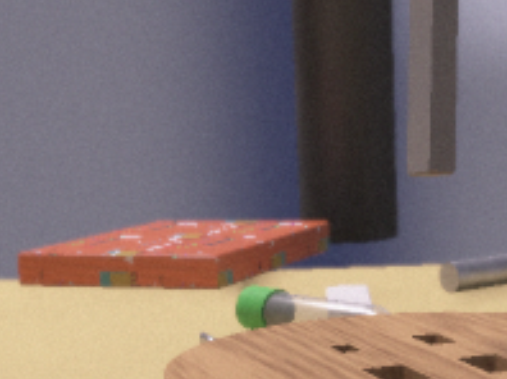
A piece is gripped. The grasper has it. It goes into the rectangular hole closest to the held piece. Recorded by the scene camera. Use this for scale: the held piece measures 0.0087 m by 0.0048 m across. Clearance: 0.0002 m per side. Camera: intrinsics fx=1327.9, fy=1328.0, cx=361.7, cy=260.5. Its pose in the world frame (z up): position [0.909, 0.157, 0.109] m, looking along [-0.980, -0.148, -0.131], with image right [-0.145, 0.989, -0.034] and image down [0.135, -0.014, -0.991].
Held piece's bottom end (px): (430, 175)
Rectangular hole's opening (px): (433, 339)
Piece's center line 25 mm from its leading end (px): (433, 28)
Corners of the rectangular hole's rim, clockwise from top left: (409, 336), (436, 333), (458, 342), (430, 345)
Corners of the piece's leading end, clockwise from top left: (410, 176), (430, 173), (451, 174), (430, 177)
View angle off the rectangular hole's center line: 79°
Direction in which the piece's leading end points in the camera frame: [-0.02, 1.00, 0.00]
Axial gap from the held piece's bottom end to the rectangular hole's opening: 28.4 mm
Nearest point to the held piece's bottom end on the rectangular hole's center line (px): (429, 175)
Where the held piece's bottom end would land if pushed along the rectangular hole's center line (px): (435, 339)
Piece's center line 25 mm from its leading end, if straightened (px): (426, 26)
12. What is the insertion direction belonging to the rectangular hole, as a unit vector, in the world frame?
[0.00, 0.00, -1.00]
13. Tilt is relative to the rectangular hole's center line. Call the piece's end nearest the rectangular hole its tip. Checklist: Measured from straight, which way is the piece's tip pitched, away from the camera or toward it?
The tip is pitched 8° toward the camera.
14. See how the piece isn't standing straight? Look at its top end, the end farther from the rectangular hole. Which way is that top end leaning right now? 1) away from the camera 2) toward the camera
1
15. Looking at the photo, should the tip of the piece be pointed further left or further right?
It should be pointed further right.
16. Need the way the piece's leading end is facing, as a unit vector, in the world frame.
[0.14, -0.03, -0.99]
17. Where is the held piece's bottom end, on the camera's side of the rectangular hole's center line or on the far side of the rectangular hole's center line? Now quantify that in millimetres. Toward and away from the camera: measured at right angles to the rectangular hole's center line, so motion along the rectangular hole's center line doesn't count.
Hard to tell from this view: somewhere between 7.0 mm to the camera's side and 3.0 mm to the far side. I'd look again from closer, or from another side.
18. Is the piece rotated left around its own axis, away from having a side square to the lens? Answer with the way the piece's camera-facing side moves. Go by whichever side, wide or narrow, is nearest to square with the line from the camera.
No
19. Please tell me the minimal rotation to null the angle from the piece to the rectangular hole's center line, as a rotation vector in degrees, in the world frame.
[2, 8, 0]
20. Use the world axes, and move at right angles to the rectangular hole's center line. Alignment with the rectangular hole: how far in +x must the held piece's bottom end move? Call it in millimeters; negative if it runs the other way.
-0.5
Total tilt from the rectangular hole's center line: 8°
